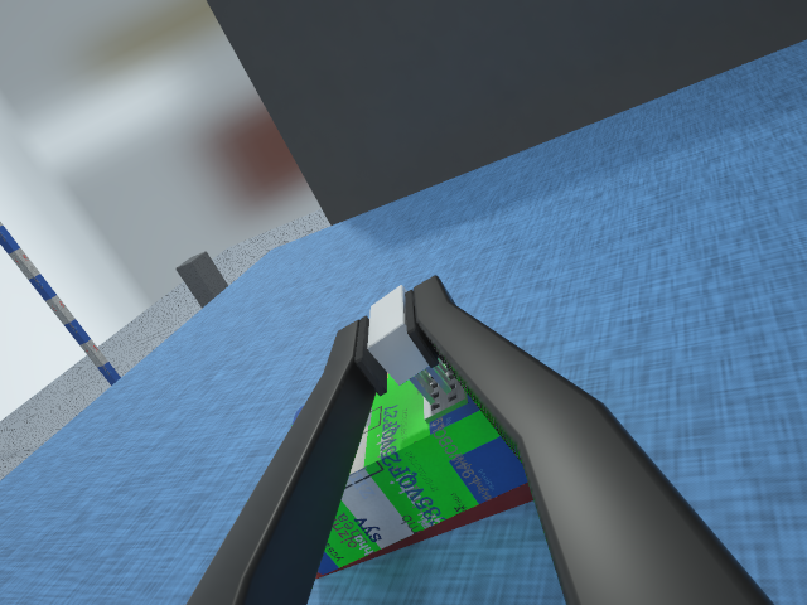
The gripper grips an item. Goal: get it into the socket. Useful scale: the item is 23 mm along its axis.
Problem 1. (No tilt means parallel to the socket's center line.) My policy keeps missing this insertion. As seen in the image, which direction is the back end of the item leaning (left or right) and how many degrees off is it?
Left, 5 degrees
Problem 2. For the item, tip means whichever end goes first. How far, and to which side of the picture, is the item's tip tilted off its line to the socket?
5° to the right
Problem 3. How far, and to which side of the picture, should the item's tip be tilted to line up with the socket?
5° to the left
